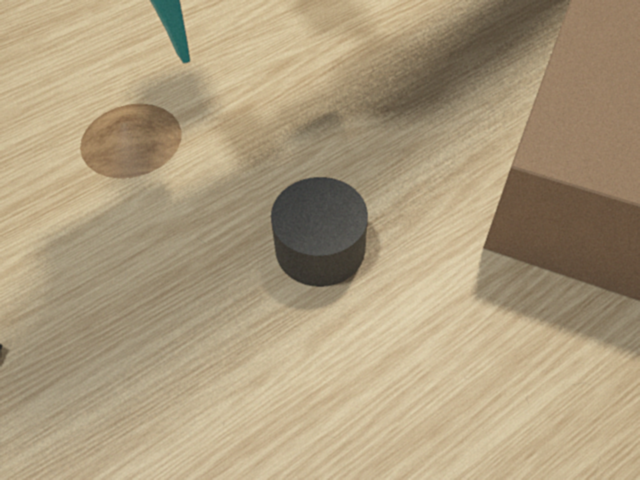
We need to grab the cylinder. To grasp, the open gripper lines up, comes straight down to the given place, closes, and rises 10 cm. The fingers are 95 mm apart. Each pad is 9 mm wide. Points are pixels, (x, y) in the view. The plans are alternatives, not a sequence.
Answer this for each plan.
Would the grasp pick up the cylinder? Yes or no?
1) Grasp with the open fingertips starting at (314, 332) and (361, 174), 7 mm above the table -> Yes
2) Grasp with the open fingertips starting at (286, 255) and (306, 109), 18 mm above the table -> No
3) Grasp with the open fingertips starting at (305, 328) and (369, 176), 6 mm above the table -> Yes
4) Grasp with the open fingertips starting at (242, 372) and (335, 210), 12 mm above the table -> No
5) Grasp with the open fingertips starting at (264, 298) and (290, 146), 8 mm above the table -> No
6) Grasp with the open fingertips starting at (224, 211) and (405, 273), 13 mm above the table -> Yes
